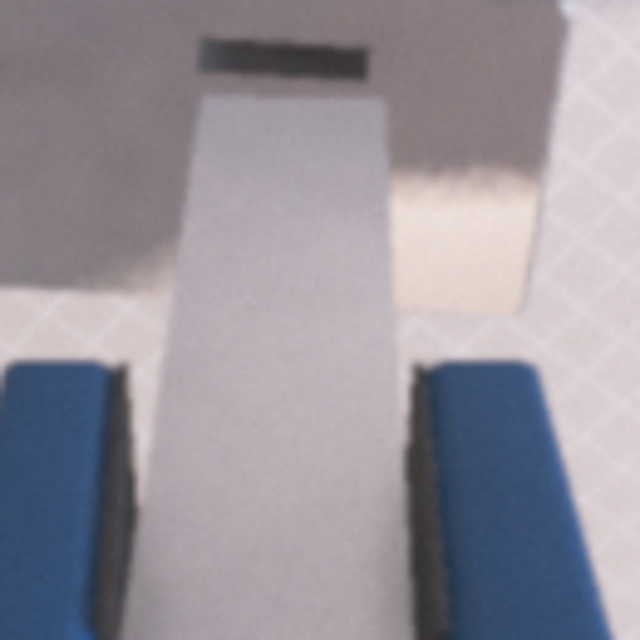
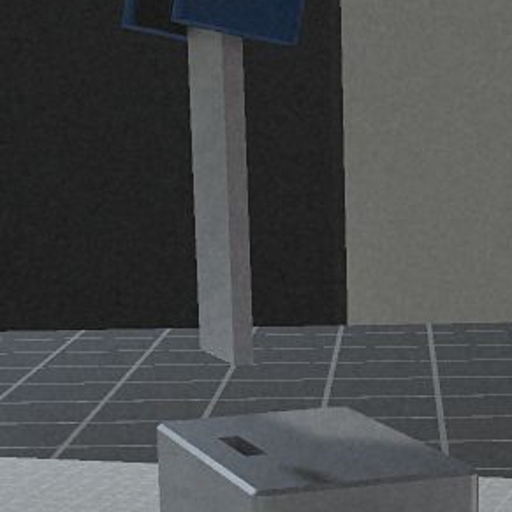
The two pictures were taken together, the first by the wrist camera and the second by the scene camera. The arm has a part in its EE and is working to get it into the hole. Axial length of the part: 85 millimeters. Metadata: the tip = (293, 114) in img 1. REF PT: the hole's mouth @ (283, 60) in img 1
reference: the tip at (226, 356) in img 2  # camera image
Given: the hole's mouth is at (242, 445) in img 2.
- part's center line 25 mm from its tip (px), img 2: (221, 226)
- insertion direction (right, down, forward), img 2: [0.03, 0.99, 0.14]
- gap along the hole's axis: 17.5 mm
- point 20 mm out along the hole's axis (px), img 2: (238, 343)
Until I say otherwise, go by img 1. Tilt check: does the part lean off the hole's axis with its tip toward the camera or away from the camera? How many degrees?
1° away
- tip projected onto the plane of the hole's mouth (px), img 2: (229, 446)
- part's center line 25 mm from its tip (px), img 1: (287, 236)
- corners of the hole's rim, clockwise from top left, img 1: (199, 37), (371, 47), (367, 82), (197, 72)
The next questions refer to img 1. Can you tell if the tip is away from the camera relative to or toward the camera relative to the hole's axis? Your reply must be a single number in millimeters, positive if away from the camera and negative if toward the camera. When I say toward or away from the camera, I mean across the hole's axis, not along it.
-2.4
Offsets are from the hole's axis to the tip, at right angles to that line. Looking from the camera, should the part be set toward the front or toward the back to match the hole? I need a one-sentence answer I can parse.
It should be set toward the back.
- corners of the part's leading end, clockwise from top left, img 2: (200, 349), (219, 347), (253, 363), (234, 366)
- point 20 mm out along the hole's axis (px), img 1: (286, 146)
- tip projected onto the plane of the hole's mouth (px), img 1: (290, 40)
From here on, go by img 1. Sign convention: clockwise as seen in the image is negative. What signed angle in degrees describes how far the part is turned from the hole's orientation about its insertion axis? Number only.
4
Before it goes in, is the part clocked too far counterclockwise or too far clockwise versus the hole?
counterclockwise
